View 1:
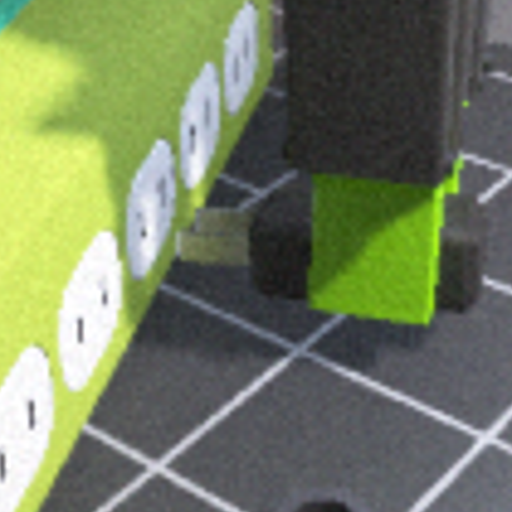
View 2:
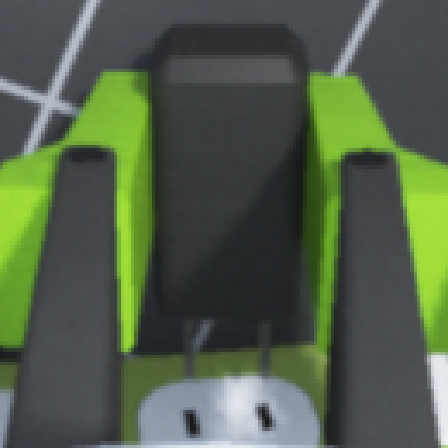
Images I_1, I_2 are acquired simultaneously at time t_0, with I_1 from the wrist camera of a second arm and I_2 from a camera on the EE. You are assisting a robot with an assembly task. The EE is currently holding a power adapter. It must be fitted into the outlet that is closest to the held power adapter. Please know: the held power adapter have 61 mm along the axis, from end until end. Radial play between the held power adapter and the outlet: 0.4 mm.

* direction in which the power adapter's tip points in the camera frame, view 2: [0.01, 0.94, 0.35]
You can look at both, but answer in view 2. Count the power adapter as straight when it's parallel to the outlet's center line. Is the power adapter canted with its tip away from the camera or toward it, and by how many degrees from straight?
Tip away from the camera, 3°
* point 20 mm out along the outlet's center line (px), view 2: (231, 327)
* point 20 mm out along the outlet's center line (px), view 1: (244, 220)
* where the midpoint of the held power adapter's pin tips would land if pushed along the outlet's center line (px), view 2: (226, 403)
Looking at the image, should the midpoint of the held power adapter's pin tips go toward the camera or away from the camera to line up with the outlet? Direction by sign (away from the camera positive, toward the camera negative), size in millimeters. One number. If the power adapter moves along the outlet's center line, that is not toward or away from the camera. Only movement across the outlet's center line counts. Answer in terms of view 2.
-4.7
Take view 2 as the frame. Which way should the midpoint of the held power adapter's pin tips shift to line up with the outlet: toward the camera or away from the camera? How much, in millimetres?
toward, 4.7 mm
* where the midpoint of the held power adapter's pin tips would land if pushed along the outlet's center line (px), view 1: (153, 228)
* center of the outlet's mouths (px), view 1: (152, 209)
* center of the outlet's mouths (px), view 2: (228, 420)
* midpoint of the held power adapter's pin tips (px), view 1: (187, 233)
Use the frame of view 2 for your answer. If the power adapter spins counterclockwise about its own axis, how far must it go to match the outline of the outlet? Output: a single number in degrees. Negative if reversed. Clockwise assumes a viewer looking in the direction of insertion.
10
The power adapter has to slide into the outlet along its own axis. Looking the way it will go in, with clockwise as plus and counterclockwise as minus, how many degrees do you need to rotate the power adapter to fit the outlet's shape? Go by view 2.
-10°
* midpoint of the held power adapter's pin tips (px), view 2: (227, 369)
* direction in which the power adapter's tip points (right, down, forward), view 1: [-0.96, -0.06, 0.28]
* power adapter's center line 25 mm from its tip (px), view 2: (228, 249)
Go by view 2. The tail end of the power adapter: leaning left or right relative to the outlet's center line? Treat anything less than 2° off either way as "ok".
ok
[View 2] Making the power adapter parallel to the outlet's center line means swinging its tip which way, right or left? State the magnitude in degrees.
left, 1°
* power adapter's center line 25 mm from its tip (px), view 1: (305, 241)
